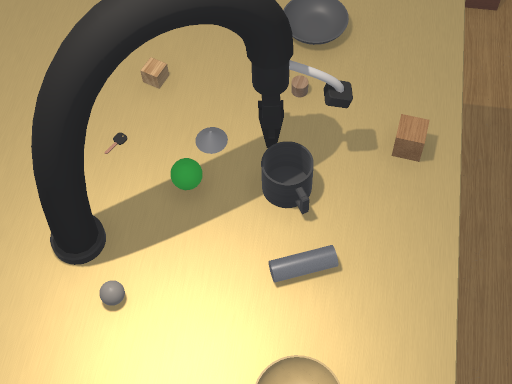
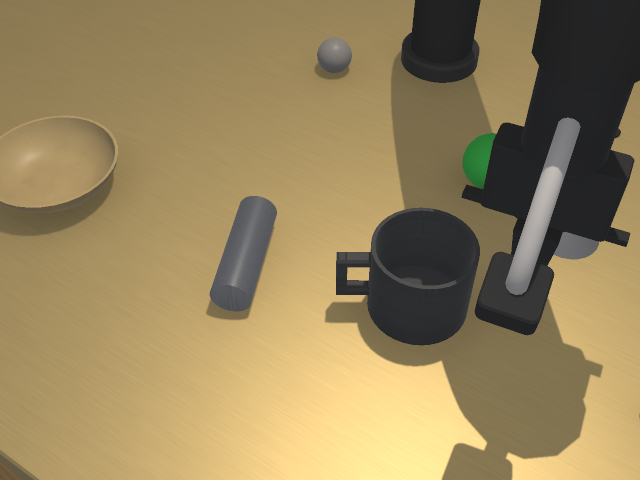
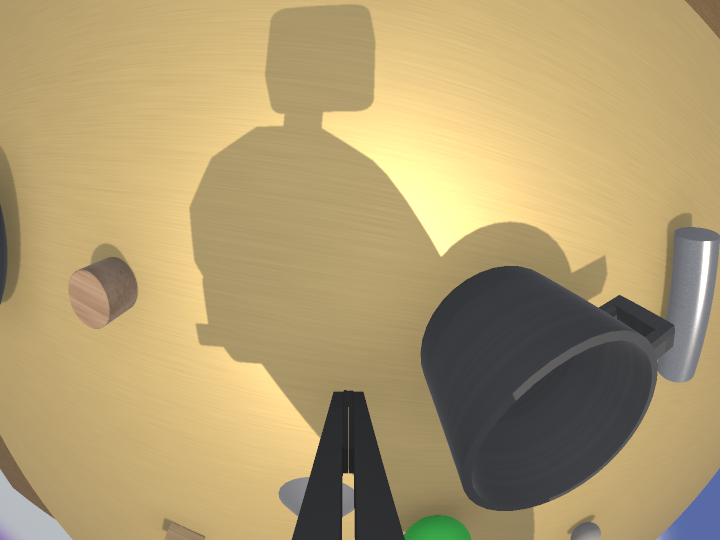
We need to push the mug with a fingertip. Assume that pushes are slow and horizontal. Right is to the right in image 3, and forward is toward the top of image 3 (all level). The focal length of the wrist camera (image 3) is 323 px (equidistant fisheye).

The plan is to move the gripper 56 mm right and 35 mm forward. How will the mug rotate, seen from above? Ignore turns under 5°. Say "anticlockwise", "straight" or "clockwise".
clockwise
